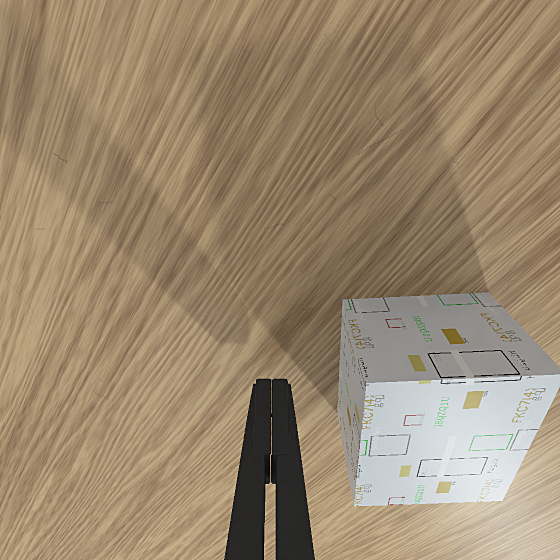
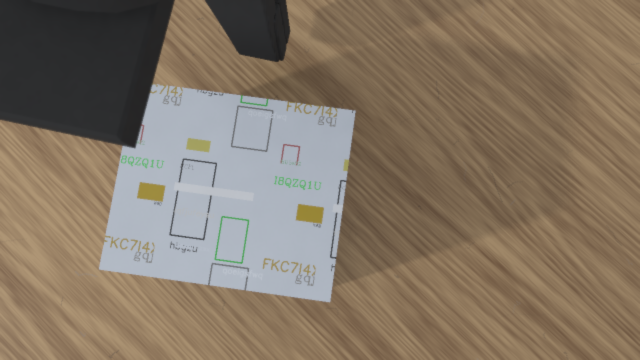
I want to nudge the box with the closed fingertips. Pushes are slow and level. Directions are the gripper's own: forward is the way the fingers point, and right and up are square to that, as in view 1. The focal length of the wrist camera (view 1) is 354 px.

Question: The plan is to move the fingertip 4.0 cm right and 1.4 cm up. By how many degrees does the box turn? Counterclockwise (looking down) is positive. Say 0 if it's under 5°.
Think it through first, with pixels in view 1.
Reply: The push goes from (271, 393) to (367, 371).
In view 1, it goes mostly right.
The center of mass is at (421, 399). Projected to the push's height, it's at (414, 383).
The push's line passes above the center of mass.
Pushing right, above the center of mass, turns it clockwise.
Answer: -8
